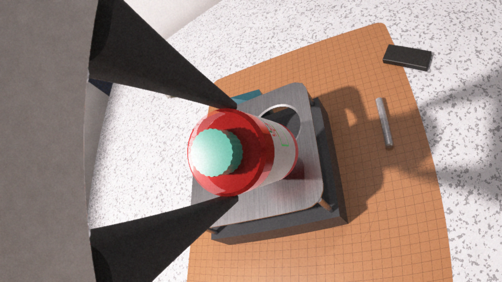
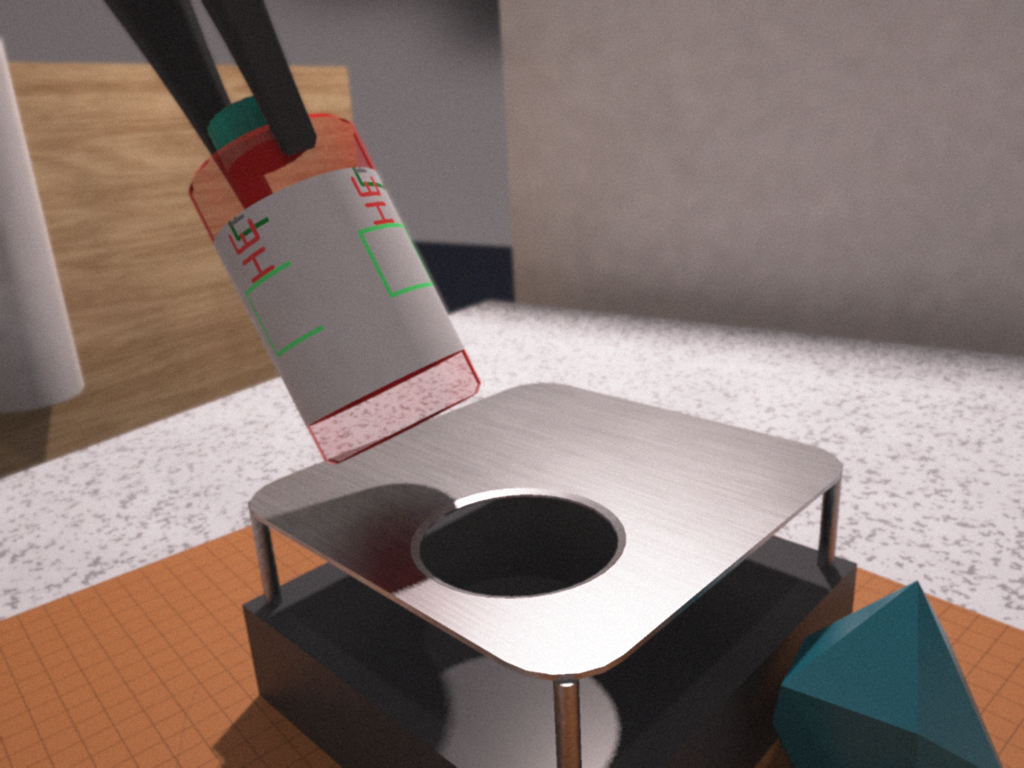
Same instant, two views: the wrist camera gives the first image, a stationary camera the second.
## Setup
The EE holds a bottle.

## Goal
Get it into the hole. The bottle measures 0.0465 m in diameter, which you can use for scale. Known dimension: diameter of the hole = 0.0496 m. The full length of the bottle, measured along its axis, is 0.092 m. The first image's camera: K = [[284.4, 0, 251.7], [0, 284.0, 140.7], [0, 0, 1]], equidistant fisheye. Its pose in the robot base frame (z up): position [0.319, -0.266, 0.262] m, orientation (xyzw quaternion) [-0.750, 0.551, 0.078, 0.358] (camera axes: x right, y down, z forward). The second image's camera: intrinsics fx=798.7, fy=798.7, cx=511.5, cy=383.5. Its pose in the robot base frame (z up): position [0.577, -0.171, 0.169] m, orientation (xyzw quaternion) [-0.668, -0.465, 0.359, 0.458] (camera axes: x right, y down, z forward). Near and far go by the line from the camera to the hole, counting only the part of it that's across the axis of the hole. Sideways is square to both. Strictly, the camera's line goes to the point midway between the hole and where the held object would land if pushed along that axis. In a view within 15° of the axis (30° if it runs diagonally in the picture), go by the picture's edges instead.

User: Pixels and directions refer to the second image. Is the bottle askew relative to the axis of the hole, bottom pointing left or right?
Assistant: right
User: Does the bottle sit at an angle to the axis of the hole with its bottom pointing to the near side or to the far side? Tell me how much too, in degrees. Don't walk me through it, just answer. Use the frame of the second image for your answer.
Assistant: near side, 19°
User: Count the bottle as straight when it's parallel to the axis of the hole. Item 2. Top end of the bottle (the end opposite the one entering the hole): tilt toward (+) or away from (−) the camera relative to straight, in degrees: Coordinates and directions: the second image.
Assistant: -19°
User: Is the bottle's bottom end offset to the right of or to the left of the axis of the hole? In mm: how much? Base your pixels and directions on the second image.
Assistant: left, 26.2 mm
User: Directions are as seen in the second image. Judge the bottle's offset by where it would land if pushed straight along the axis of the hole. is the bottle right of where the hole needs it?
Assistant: no
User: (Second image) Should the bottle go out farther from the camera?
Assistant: No
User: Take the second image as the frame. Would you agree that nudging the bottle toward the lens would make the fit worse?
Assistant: No
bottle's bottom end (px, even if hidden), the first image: (269, 151)
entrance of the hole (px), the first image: (274, 128)
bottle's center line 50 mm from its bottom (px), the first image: (244, 152)
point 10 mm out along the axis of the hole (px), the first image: (269, 123)
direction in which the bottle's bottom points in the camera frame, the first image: [0.36, 0.03, 0.93]
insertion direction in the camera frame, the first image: [0.51, 0.45, 0.73]
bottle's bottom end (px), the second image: (407, 428)
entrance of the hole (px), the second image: (518, 536)
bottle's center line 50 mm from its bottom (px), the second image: (322, 260)
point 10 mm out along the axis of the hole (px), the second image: (516, 500)
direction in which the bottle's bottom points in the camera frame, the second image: [0.45, 0.89, 0.03]
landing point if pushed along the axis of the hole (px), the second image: (414, 500)
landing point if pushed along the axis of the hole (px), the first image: (281, 162)
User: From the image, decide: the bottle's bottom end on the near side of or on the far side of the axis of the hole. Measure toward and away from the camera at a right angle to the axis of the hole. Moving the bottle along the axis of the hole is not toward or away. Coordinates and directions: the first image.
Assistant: near side
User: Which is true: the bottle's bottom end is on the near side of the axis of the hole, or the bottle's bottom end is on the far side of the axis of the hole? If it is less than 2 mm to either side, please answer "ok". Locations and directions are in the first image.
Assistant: near side
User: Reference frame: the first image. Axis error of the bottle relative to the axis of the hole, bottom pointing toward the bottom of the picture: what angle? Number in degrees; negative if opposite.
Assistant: -10
